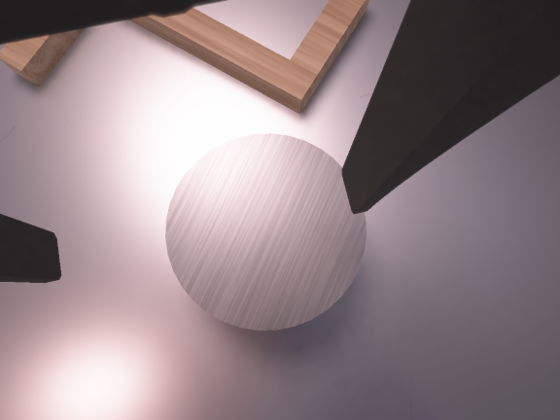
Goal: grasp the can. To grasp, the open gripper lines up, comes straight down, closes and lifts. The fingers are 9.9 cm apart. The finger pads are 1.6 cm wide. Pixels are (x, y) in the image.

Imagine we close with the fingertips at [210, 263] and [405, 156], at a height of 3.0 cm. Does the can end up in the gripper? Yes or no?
No
